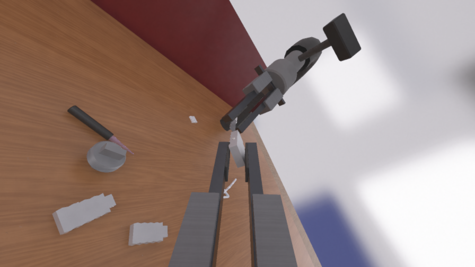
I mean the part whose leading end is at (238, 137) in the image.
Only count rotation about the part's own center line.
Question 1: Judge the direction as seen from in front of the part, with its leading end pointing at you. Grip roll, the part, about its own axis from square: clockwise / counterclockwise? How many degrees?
Clockwise, 22°
